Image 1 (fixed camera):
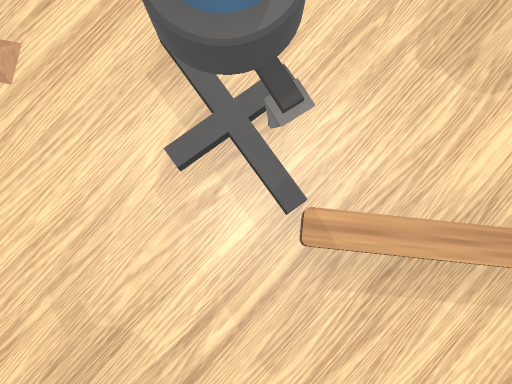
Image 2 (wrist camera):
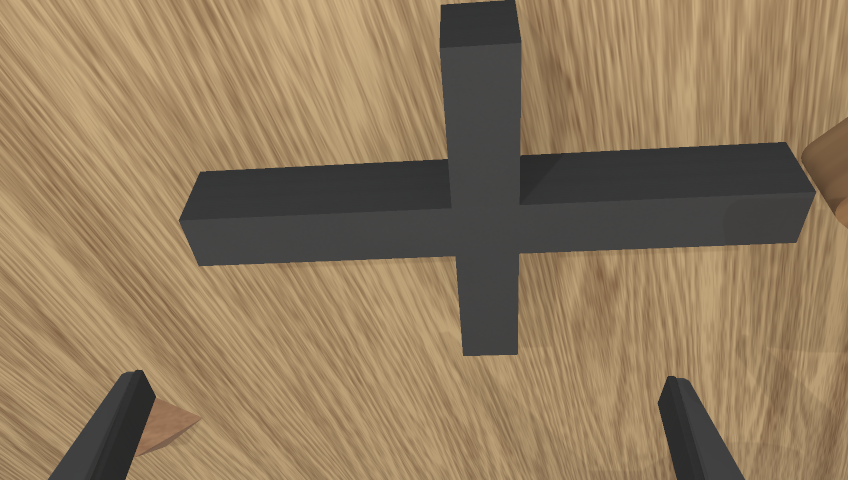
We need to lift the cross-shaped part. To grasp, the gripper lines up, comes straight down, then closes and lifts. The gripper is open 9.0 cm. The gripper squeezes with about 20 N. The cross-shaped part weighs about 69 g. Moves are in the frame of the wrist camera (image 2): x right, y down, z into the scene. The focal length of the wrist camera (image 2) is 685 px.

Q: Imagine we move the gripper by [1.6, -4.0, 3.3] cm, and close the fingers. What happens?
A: The fingers miss it, and close on air.
